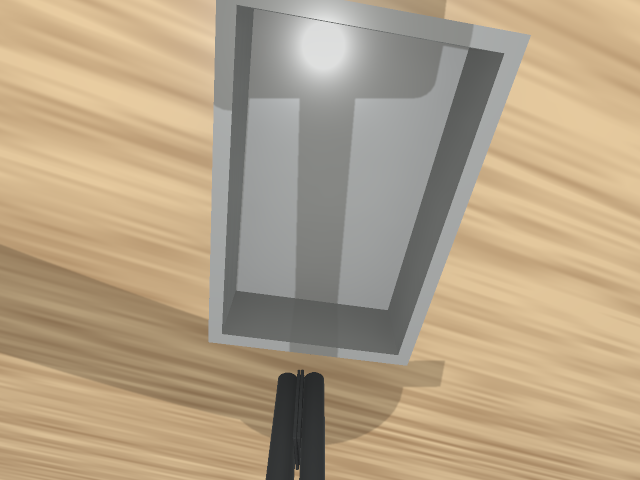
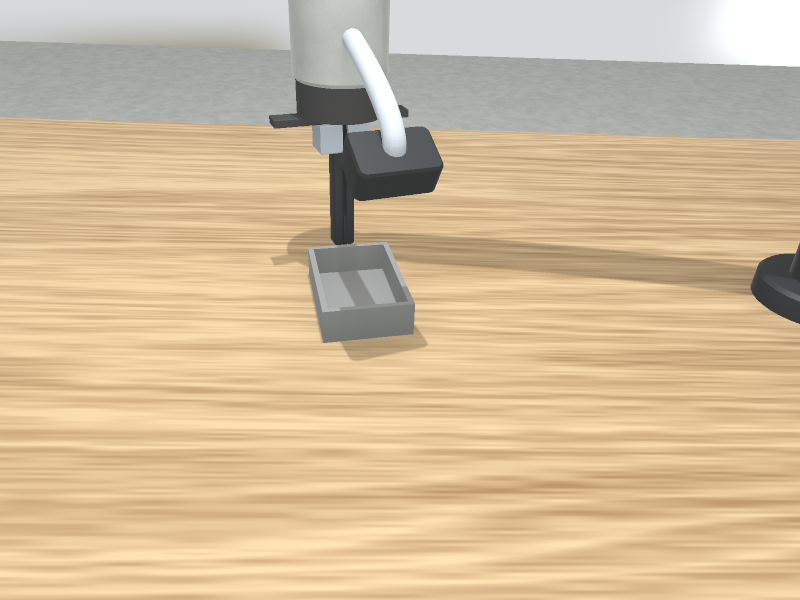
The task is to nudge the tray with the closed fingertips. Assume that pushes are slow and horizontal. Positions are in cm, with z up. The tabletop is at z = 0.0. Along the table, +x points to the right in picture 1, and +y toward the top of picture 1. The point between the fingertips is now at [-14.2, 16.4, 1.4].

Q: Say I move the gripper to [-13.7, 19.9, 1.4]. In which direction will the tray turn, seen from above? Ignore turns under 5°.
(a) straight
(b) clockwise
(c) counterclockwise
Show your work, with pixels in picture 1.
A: The push goes from [301, 385] to [314, 311].
In picture 1, it goes mostly up.
The center of mass is at [334, 196]. Projected to the push's height, it's at [334, 203].
The push's line passes through the center of mass.
Pushing up, through the center of mass, slides it with almost no turn.
Answer: a
